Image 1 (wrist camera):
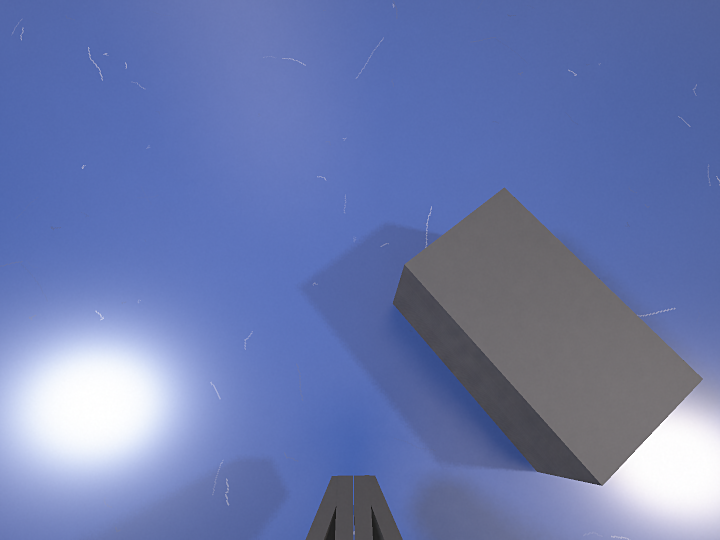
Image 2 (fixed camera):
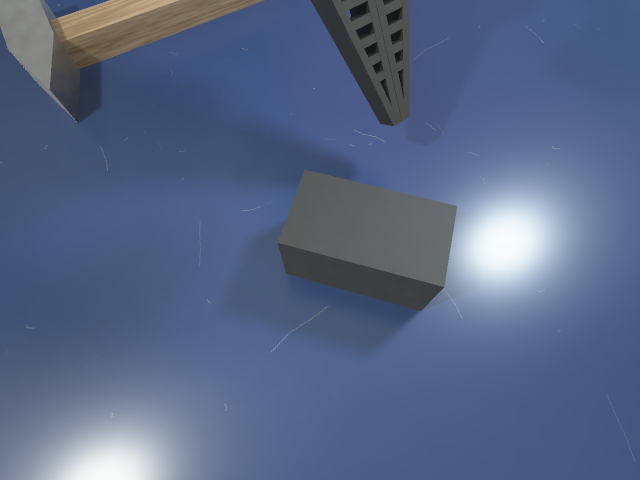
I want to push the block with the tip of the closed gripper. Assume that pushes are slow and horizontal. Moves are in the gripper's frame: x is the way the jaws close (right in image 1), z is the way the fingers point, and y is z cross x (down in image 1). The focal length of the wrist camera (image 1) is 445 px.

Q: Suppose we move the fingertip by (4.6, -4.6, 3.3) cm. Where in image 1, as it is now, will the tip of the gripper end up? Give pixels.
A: (519, 266)

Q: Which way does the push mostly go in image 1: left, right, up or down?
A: up

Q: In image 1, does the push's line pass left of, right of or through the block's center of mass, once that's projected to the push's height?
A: Left of it

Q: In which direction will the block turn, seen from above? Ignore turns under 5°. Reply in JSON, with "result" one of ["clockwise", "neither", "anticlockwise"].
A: {"result": "clockwise"}
